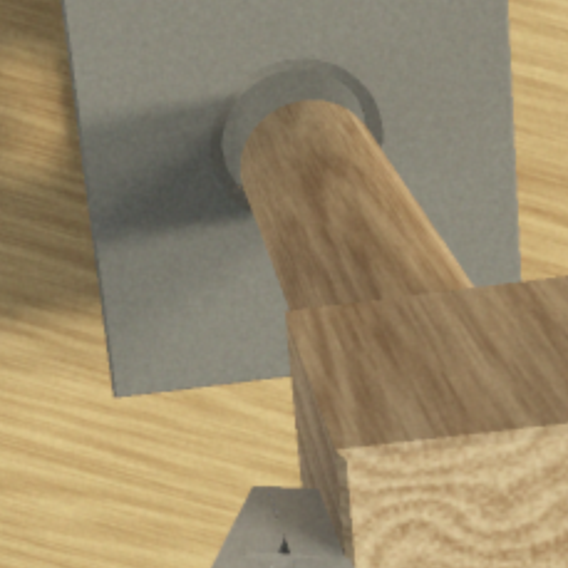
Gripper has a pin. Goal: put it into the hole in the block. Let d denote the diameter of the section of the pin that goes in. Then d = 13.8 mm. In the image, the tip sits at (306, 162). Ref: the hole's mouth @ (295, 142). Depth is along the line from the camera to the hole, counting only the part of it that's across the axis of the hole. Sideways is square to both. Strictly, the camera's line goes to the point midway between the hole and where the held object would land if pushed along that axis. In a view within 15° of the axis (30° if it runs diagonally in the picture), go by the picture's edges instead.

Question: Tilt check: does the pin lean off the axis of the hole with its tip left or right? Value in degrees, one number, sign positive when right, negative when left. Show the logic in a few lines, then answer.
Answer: Tip at (306, 162)
50 mm back along its center line: (391, 326)
If it were straight, that would be at (395, 326)
The difference has a component of 3.6 px left
At about 13.11 px/mm, that's 3.6 / 13.11 = 0.3 mm
Its back end leans asin(0.3 / 50) = 0° that way
Final answer: 0
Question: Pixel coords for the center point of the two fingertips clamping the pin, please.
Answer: (482, 531)
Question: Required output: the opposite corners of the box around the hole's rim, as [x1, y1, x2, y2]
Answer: [223, 71, 369, 210]
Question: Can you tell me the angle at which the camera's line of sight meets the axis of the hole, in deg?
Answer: 17
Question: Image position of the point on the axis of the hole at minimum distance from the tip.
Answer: (303, 156)
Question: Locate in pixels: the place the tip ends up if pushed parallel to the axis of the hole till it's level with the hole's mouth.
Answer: (298, 147)
